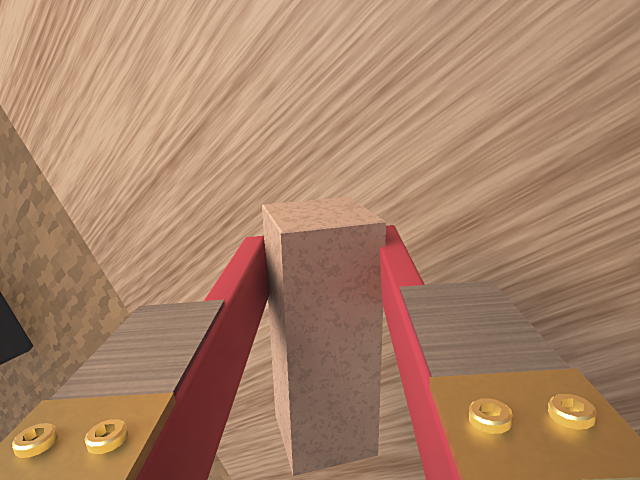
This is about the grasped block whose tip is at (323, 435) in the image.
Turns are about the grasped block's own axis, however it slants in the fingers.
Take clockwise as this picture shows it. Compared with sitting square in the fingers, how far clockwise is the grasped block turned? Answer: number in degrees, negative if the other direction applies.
-17.6

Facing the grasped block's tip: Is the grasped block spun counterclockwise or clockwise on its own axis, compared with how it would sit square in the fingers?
clockwise
